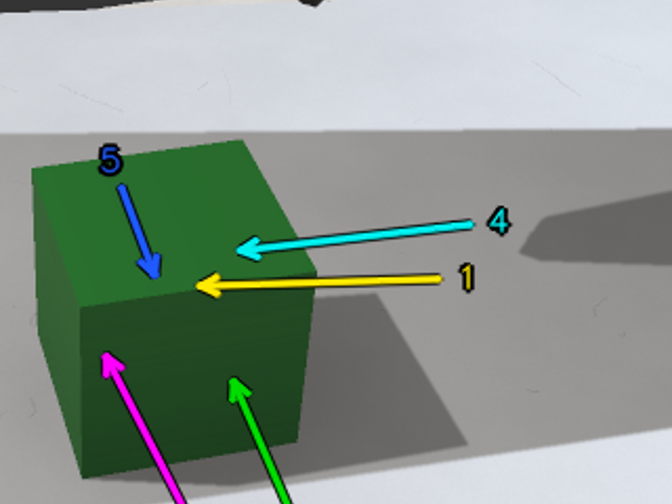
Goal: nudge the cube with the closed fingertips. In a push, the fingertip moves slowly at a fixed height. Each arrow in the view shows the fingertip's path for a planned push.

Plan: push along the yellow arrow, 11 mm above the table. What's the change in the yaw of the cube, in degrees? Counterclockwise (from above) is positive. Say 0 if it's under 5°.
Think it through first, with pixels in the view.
The push goes from (438, 279) to (200, 285).
In the view, it goes mostly left.
The center of mass is at (164, 305). Projected to the push's height, it's at (162, 350).
The push's line passes above the center of mass.
Pushing left, above the center of mass, turns it counterclockwise.
Answer: 23
